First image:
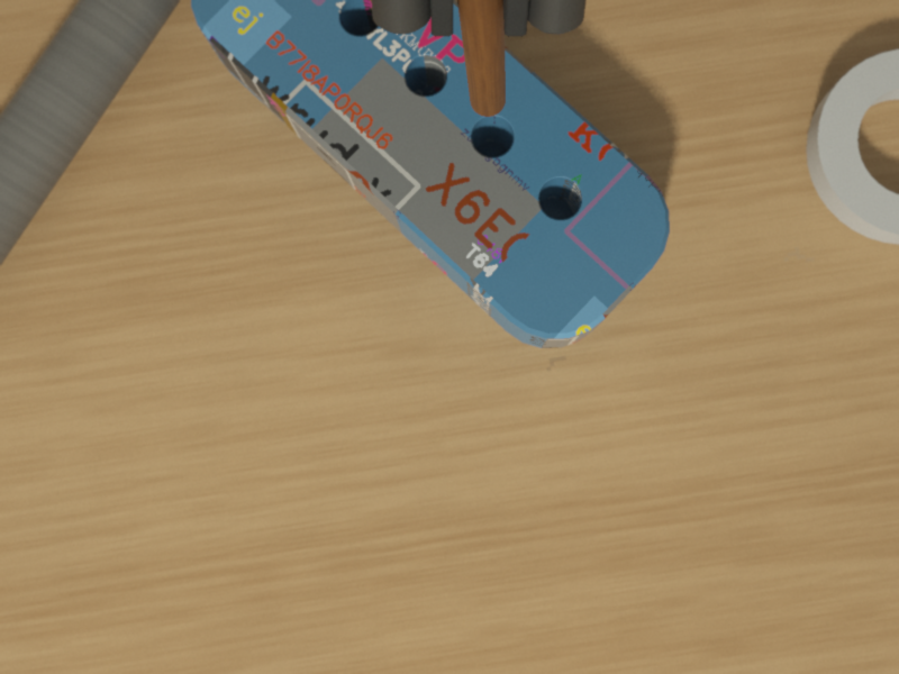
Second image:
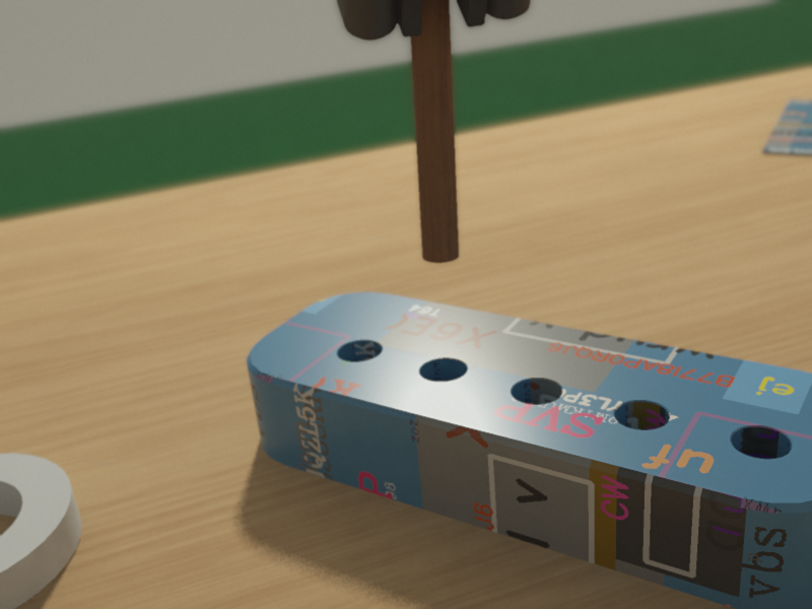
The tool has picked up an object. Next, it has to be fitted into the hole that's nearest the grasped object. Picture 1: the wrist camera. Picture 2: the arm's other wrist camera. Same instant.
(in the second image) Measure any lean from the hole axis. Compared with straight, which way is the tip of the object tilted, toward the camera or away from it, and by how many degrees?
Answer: Toward the camera, 2°
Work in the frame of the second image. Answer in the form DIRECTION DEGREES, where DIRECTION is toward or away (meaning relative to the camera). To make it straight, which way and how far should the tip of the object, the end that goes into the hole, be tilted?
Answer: away 2
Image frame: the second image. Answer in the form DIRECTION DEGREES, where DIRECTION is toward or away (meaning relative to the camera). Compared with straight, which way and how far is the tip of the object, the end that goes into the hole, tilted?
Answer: toward 2
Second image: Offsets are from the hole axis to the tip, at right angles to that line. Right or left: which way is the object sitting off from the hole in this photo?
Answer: right
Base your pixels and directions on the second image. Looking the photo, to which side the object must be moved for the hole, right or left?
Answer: Left
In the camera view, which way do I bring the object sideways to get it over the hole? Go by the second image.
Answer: To the left
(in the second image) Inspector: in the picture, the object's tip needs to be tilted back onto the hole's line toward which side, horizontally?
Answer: Right
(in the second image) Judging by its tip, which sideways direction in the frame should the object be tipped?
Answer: Right
